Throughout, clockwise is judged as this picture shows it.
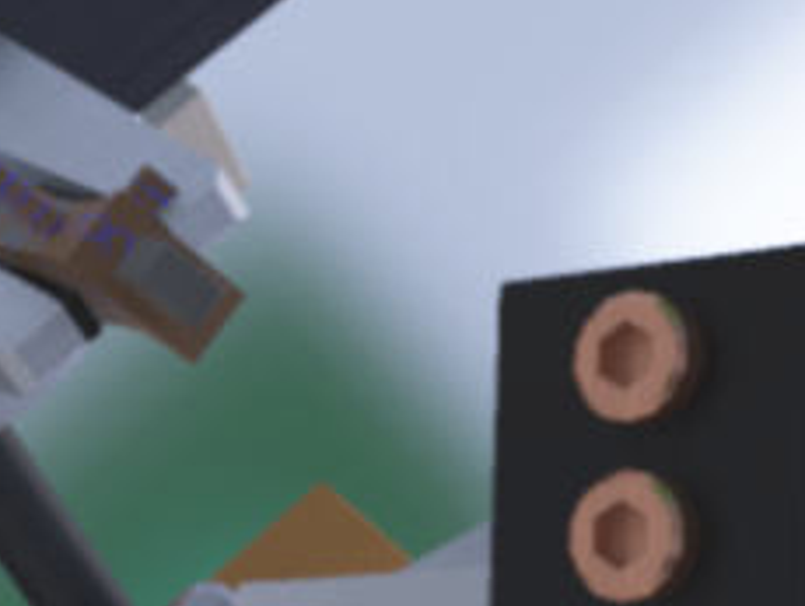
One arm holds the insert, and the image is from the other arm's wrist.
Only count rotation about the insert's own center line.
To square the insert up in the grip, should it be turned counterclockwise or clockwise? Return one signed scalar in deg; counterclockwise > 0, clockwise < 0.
-14.8
